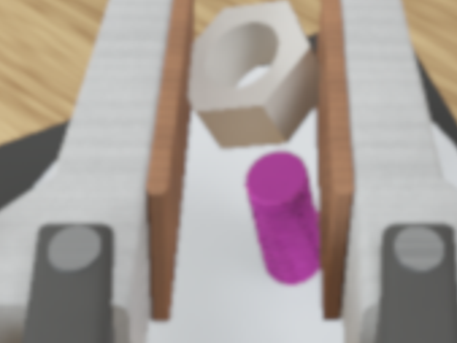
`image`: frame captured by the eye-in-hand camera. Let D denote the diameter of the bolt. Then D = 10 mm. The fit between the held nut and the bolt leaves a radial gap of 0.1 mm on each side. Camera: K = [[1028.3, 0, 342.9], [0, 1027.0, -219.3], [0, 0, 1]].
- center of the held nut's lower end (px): [267, 94]
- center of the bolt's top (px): [276, 175]
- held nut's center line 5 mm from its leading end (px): [252, 71]
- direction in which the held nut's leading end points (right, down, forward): [0.34, 0.77, 0.54]
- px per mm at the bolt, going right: 6.8
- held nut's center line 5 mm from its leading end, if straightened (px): [261, 67]
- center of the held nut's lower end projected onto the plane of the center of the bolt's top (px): [292, 213]
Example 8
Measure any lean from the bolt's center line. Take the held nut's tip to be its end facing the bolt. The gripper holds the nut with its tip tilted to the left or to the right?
The tip is tilted to the right.
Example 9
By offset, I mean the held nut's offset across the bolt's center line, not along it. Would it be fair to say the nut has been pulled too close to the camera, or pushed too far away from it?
pulled
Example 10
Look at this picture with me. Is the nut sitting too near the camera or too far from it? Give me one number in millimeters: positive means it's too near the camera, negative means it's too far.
+7.2 mm
